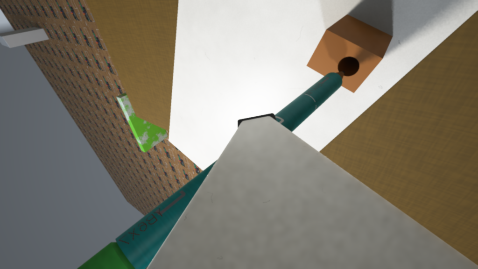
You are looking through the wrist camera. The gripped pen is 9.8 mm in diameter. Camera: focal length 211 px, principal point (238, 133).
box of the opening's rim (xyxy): [337, 56, 359, 76]
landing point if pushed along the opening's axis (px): (344, 71)
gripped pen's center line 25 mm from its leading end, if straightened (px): (330, 89)
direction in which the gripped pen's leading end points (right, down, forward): [0.67, -0.50, 0.55]
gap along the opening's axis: 1.1 mm
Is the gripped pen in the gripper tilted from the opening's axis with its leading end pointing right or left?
right
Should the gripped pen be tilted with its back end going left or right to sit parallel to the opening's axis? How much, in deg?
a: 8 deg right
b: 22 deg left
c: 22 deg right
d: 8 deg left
a
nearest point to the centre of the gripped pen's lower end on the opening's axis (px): (347, 67)
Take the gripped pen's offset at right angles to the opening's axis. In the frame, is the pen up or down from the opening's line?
It's down from the line in the frame.
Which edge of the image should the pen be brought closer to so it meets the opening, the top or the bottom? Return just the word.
top
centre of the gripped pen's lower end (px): (343, 71)
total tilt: 8 deg
